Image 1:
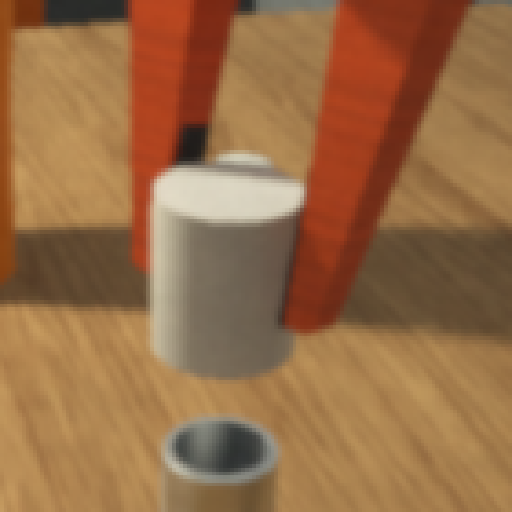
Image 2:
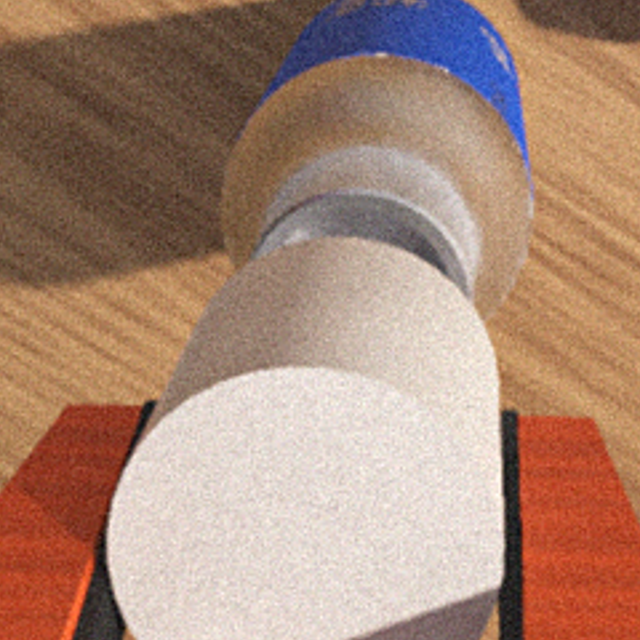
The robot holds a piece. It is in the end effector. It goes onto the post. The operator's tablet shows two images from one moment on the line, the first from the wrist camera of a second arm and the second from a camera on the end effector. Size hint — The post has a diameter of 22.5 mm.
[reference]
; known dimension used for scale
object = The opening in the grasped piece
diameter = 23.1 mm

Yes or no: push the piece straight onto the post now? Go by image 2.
Yes. It's lined up and straight, so slide it straight on.
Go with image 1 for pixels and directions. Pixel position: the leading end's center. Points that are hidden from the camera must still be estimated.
(223, 343)
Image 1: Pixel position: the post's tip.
(220, 446)
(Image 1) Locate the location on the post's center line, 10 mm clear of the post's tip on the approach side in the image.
(222, 403)
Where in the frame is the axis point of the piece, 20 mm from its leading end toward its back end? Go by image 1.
(227, 244)
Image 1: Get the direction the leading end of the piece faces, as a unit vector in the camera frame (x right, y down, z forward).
[-0.05, 0.87, 0.49]
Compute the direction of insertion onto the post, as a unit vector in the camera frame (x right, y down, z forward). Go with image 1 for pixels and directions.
[-0.05, 0.87, 0.49]
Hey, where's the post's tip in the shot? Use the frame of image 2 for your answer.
(357, 301)
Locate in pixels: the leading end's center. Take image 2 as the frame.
(340, 386)
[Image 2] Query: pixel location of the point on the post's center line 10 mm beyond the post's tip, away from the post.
(350, 336)
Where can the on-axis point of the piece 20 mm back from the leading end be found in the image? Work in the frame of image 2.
(319, 488)
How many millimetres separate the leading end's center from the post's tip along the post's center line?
23 mm
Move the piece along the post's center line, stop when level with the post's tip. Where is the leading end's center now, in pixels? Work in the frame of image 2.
(359, 300)
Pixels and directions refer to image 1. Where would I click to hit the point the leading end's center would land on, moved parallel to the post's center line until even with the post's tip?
(219, 447)
